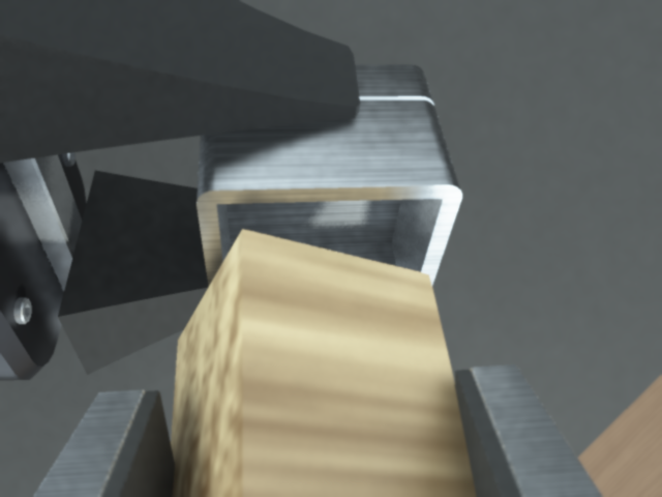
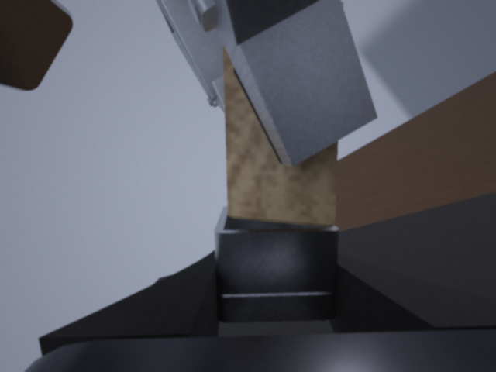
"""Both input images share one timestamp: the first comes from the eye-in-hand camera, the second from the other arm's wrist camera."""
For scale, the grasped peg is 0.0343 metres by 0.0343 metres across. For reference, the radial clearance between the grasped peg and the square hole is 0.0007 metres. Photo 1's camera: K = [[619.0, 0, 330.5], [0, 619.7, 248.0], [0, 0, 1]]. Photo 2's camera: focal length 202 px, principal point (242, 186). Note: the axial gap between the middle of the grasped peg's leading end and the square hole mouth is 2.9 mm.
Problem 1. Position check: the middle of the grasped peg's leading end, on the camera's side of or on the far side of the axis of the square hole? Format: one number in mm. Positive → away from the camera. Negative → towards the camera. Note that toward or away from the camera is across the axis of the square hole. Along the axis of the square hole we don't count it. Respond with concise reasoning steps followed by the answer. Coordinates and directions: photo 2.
Photo 2: leading end at (285, 211), square hole at (268, 215)
Photo 1: leading end at (298, 303), square hole at (325, 269)
Let g be the gap along the axis, d the offset away from photo 2's camera, and s the offset to the right in photo 2
s ≈ 6.8 mm
In photo 2 it looks 1.8 mm out along the axis: 0.97 g + 0.26 d - 0.01 s = 1.8
In photo 1 it looks -5.6 mm across the axis (right is positive): 0.95 d - 0.3 s = -5.6
Solving: g = 2.9 mm, d = -3.7 mm
So: -3.7
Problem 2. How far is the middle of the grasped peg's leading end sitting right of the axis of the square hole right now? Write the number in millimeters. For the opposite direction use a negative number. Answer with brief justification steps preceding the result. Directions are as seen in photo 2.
Leading end at (285, 211), square hole at (268, 215)
Gap along the axis ≈ 2.9 mm
Pushed straight in, it lands at (285, 218)
Its miss has a component of 16.8 px right
Scale that way ≈ 2.47 px/mm
Offset = 16.8 / 2.47 = 6.8 mm
So: +6.8
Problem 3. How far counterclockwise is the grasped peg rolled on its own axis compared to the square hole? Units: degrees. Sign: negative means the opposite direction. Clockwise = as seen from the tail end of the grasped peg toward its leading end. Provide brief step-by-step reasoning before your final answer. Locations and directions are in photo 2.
Across its leading end, its midline runs from (248, 208) to (329, 214)
Matched to the square hole, that would run from (245, 212) to (325, 210)
So it's rolled about 23° clockwise
So: -23
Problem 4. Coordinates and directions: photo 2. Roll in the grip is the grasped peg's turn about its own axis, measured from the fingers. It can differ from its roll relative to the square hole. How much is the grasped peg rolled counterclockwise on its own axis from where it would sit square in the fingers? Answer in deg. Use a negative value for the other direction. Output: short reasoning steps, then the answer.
Across its leading end, its midline runs from (248, 208) to (329, 214)
Square in the fingers, that would run from (246, 213) to (323, 209)
So it's rolled about 29° clockwise
So: -29
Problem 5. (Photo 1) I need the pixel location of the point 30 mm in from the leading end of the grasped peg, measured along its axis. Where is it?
(309, 467)
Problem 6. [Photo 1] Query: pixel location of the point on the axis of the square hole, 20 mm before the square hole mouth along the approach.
(336, 370)
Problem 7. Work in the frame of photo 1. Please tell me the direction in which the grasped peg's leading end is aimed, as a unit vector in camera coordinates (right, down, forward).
[-0.09, -0.78, 0.62]
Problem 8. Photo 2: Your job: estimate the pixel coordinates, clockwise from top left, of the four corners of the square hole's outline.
(229, 207), (298, 205), (329, 227), (223, 230)
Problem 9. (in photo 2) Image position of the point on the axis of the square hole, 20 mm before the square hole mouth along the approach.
(268, 167)
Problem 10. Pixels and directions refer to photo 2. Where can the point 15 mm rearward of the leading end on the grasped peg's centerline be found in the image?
(286, 173)
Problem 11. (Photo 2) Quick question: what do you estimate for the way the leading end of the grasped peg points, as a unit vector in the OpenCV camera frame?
[0.02, 0.99, 0.12]
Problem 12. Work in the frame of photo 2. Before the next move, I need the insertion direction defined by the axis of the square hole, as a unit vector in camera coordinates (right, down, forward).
[0.02, 0.99, 0.12]
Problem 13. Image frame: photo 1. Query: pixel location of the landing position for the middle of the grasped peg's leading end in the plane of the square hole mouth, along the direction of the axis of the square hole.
(297, 290)
